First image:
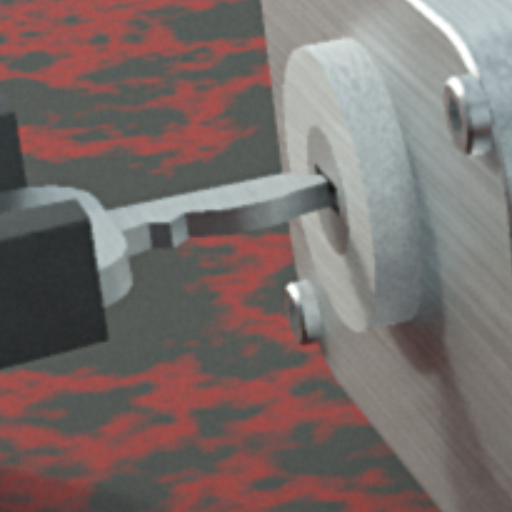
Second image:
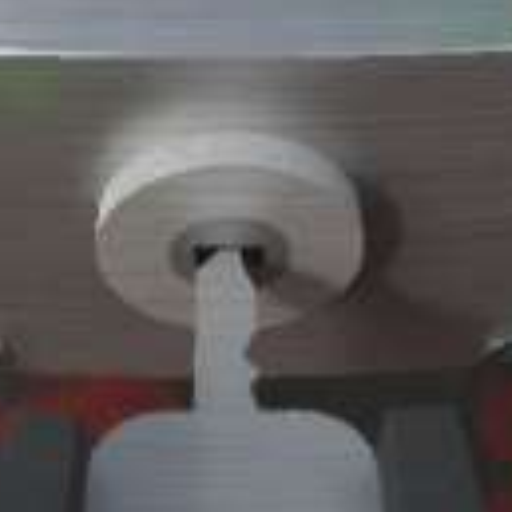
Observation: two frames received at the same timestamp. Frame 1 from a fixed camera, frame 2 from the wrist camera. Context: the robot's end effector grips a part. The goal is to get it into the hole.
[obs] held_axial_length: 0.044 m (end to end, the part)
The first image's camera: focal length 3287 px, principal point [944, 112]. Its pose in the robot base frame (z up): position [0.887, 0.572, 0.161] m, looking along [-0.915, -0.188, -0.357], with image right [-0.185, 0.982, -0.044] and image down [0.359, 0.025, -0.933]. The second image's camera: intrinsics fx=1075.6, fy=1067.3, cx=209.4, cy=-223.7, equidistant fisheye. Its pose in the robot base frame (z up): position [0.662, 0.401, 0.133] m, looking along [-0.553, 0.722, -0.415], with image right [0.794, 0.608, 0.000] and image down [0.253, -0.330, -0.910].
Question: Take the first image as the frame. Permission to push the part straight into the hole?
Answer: Yes. It's lined up and straight, so guide it straight in.

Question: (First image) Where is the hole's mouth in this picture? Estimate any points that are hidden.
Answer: [327, 190]

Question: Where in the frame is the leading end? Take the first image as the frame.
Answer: [326, 190]

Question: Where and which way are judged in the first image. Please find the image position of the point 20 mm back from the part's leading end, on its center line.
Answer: [112, 236]

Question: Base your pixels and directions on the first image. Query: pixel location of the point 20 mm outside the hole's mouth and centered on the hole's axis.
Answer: [114, 236]

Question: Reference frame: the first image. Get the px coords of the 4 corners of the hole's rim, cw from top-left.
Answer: [315, 163], [337, 186], [340, 218], [318, 193]

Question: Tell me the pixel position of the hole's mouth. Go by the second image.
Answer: [230, 255]

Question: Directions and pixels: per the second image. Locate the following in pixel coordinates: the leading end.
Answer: [228, 257]

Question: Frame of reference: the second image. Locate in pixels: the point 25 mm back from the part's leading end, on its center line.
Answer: [232, 468]

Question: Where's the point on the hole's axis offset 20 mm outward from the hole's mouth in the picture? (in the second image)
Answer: [233, 420]

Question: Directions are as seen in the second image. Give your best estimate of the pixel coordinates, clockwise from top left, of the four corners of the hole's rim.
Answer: [195, 246], [265, 245], [264, 264], [195, 265]

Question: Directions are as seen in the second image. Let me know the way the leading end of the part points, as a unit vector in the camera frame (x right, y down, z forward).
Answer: [0.00, -0.42, 0.91]

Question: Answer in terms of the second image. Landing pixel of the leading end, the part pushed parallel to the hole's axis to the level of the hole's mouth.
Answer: [228, 256]

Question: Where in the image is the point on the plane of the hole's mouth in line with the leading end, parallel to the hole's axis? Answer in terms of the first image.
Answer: [327, 190]
